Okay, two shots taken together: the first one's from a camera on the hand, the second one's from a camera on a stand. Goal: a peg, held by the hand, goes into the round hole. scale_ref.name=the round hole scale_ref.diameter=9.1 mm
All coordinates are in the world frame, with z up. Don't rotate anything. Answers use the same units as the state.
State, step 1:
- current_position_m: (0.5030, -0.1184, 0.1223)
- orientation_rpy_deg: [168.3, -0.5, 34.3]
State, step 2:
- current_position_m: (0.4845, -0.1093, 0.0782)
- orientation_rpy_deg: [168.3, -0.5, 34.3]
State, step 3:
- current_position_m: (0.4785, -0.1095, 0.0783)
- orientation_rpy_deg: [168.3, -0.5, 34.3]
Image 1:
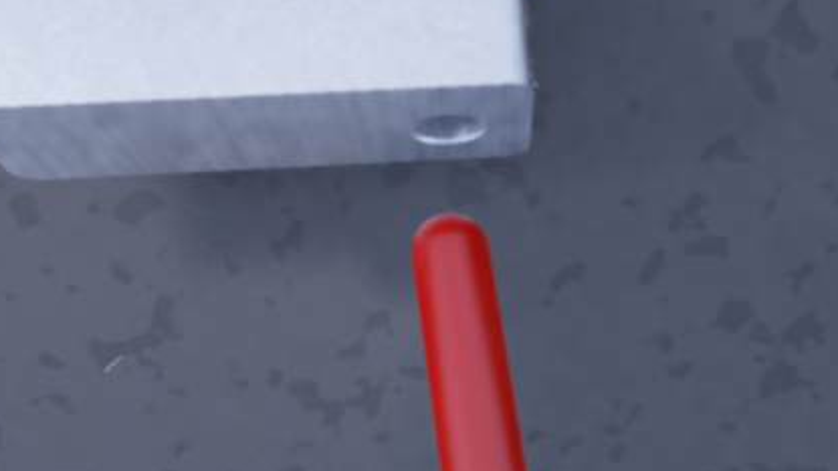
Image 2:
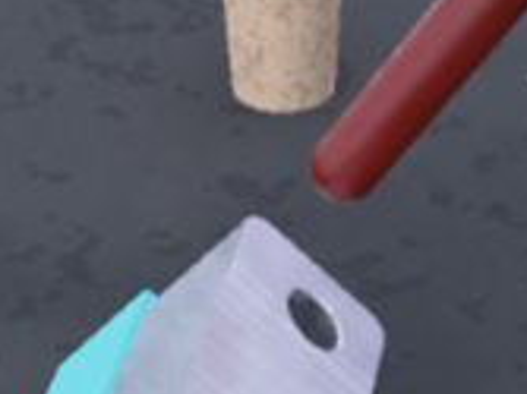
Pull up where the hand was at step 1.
(0.5030, -0.1184, 0.1223)
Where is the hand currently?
(0.4785, -0.1095, 0.0783)
